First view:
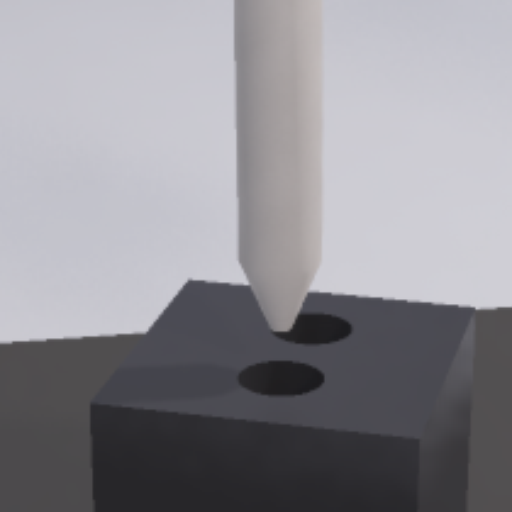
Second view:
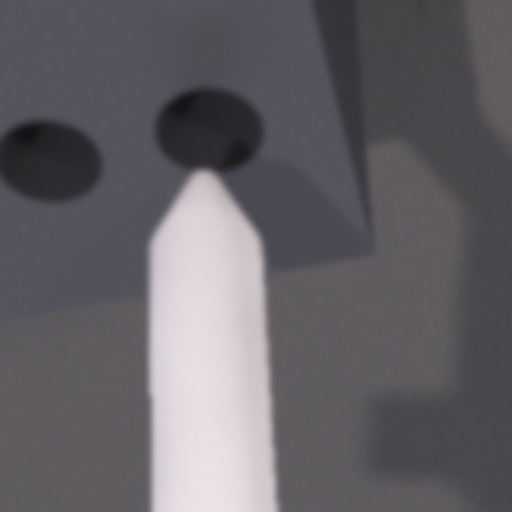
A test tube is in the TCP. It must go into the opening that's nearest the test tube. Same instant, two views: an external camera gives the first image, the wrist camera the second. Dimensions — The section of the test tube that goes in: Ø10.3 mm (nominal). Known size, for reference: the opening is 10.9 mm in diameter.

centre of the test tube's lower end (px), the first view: (280, 327)
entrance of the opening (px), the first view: (281, 378)
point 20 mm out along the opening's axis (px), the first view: (281, 227)
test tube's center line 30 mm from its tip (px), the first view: (278, 95)
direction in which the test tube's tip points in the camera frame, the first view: [-0.01, 0.91, 0.42]
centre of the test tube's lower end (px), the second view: (203, 181)
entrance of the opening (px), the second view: (209, 132)
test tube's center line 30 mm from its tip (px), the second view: (211, 425)
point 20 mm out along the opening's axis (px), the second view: (210, 281)
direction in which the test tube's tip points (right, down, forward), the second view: [-0.06, -0.85, 0.53]
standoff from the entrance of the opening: 7 mm
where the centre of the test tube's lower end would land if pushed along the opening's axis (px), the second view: (203, 135)
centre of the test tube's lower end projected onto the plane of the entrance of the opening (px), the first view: (280, 375)
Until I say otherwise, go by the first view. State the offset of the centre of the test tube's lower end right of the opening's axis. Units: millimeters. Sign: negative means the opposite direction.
0
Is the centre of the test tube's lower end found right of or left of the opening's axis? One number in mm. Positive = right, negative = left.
0
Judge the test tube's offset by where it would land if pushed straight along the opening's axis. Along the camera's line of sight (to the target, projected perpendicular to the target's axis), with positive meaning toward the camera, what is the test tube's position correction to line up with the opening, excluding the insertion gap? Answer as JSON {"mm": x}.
{"mm": 1}
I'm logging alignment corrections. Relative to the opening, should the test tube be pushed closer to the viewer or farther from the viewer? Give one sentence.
It should be pushed closer to the viewer.
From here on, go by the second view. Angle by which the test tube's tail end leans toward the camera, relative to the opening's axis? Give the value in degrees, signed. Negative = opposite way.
0
